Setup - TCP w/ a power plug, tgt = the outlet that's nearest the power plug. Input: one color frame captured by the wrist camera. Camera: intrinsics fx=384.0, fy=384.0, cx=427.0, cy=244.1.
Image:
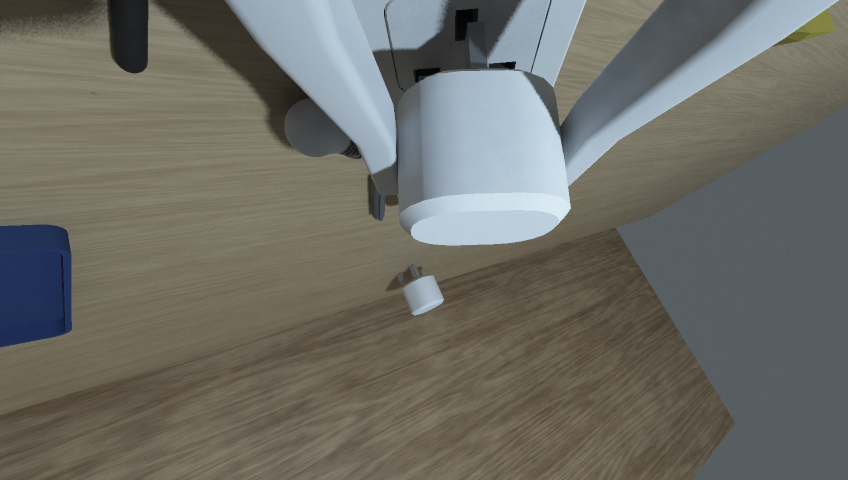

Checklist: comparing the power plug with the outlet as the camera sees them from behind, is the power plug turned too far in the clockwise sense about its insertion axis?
Yes
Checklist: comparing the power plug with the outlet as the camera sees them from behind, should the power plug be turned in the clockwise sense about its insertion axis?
No
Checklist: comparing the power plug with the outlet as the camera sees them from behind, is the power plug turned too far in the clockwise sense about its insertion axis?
Yes
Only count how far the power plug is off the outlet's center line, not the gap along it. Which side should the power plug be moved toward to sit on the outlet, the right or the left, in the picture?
left
